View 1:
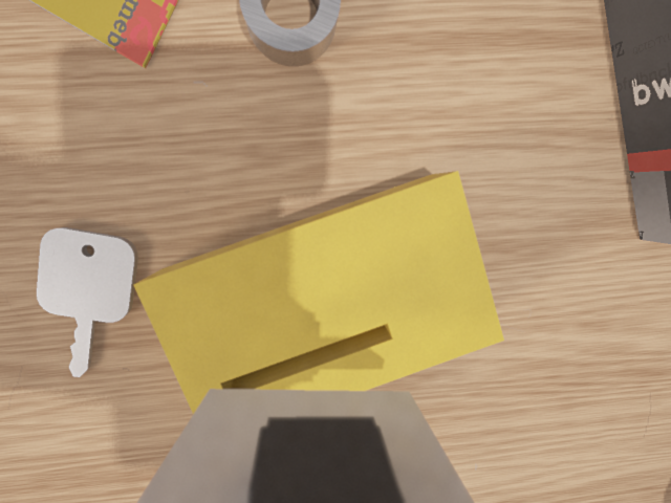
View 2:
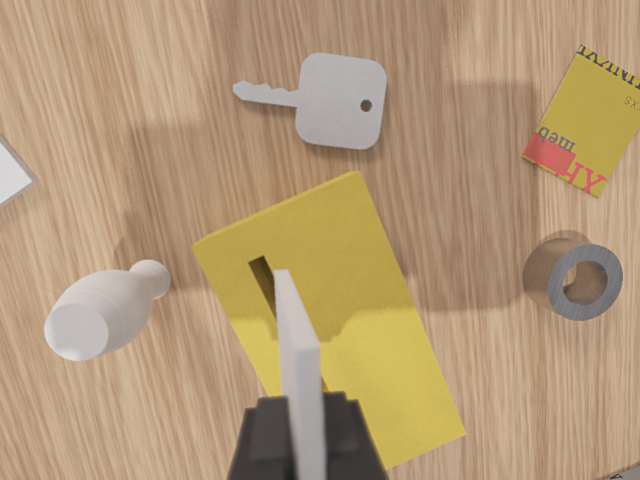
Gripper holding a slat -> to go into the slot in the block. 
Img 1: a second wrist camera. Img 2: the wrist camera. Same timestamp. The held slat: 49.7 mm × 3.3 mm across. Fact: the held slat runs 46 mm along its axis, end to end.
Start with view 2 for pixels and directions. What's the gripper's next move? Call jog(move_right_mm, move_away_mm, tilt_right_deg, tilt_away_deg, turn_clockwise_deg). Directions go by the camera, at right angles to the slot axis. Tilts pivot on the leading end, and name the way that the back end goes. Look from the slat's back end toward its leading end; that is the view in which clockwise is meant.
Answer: jog(1.6, -0.8, -5, 2, -21)
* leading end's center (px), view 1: (310, 396)
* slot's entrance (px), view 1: (307, 361)
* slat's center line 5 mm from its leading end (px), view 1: (310, 405)
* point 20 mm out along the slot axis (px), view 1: (308, 398)
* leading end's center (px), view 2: (286, 363)
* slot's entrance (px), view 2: (292, 333)
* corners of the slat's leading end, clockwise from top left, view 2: (274, 270), (287, 269), (297, 448), (285, 450)
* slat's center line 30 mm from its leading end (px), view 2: (301, 441)
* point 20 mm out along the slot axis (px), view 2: (292, 367)
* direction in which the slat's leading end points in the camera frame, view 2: [-0.17, -0.14, 0.98]
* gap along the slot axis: 1.63 cm
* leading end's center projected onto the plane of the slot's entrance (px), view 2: (286, 336)
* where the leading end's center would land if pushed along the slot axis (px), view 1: (309, 366)
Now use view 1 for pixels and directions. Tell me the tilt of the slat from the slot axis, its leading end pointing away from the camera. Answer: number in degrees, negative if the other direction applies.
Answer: 6
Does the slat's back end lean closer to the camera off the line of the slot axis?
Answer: yes
